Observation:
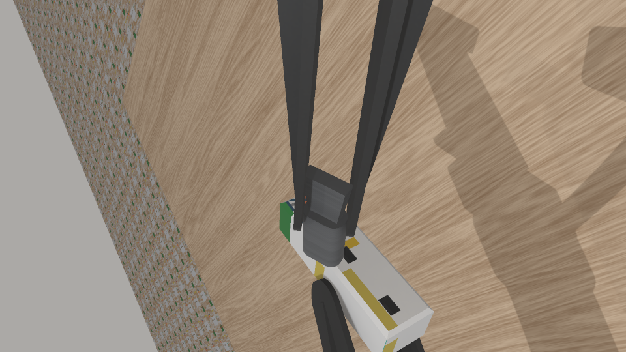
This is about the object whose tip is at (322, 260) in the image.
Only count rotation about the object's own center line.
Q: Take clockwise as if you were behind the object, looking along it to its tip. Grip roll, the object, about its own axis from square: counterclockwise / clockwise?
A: clockwise
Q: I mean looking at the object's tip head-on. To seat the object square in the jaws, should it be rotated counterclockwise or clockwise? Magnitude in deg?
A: clockwise, 28°
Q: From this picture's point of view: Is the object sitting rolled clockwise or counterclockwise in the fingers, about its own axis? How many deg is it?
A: clockwise, 28°
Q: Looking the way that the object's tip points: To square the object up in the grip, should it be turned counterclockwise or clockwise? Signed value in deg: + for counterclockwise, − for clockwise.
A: 28
